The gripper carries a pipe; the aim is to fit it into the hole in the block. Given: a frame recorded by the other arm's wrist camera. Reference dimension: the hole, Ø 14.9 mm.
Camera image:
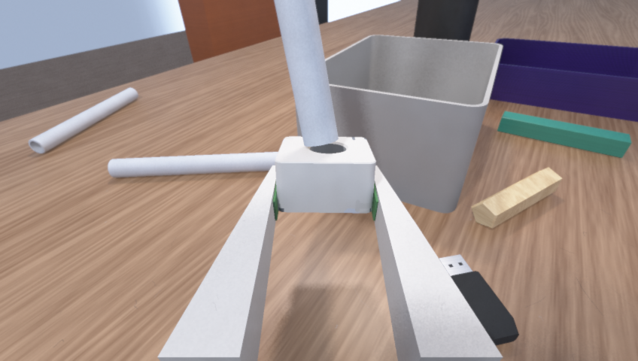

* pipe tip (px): (321, 141)
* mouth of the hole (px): (328, 146)
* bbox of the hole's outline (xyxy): [309, 141, 346, 152]
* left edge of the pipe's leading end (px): (304, 145)
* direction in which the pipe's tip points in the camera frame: [0.19, 0.94, 0.30]
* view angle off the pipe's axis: 80 deg
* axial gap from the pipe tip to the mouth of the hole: 2.3 mm
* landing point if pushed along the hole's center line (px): (321, 147)
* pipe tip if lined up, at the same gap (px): (328, 141)
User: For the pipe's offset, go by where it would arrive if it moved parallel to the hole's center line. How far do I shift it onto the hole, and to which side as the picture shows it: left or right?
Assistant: 2.8 mm to the right
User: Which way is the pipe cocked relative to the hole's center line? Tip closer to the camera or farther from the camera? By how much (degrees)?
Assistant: 6 deg closer
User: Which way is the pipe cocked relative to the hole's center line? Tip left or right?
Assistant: right
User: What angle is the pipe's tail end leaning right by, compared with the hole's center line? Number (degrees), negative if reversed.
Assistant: -11
